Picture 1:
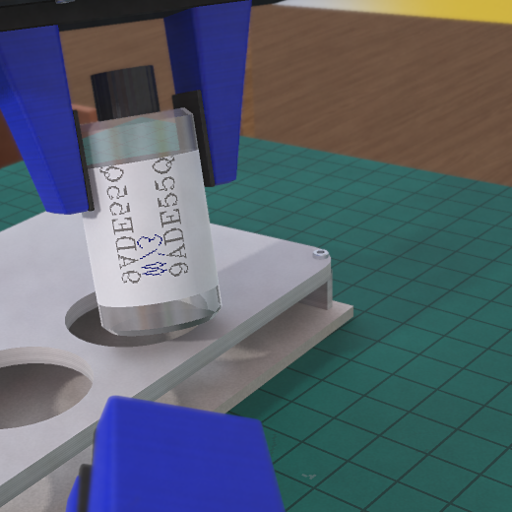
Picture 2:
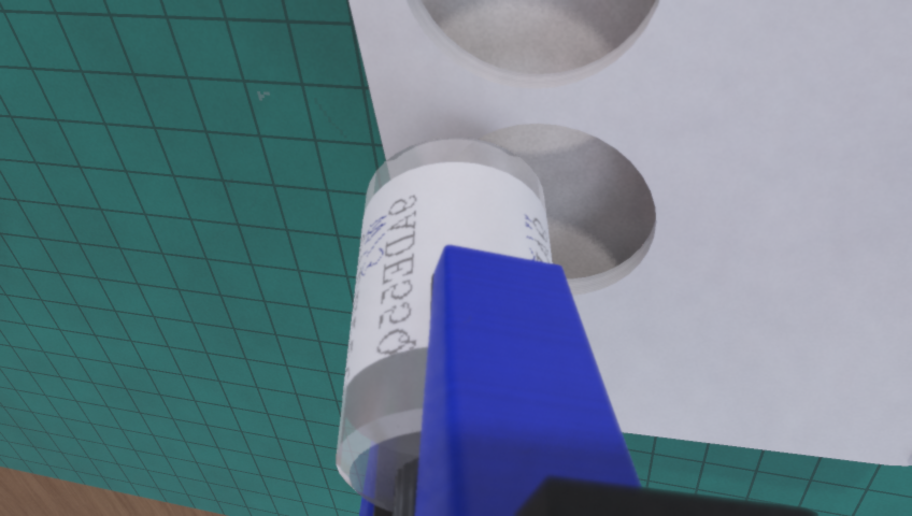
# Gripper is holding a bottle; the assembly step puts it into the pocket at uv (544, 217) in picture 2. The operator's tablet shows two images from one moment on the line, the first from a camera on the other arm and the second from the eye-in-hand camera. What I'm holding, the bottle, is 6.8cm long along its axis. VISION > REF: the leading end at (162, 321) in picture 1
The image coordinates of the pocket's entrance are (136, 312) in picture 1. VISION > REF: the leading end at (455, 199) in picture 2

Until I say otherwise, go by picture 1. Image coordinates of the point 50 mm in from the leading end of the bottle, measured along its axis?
(132, 139)

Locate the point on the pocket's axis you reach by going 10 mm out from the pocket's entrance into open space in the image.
(132, 281)

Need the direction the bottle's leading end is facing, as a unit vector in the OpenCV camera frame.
[0.16, 0.97, 0.21]

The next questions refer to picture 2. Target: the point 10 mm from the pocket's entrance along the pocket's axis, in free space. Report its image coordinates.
(536, 250)

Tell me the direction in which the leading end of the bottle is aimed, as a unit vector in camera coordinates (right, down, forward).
[0.00, -0.75, 0.66]

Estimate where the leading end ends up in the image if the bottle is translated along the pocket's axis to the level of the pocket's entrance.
(460, 186)

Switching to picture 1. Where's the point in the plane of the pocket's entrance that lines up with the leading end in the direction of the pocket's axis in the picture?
(164, 335)

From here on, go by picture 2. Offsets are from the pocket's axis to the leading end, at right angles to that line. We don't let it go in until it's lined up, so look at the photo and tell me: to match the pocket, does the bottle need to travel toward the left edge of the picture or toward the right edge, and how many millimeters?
Toward the right edge, 17 mm

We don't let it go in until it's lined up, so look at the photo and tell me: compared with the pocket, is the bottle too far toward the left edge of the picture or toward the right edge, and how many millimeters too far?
Toward the left edge, 17 mm

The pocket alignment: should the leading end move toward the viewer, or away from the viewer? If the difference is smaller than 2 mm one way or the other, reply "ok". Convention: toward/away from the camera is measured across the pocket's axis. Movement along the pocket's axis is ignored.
ok

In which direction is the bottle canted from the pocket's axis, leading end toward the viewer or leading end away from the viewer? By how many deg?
toward, 4°

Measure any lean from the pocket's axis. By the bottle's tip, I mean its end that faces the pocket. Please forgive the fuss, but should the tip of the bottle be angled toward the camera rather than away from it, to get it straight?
No

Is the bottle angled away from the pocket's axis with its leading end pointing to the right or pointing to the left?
left

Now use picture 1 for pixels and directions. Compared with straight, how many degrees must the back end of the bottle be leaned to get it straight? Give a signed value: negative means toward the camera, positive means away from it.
-15°

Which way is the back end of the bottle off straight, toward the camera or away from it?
Away from the camera, by 15°.

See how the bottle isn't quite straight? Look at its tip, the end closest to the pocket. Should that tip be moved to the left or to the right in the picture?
Left
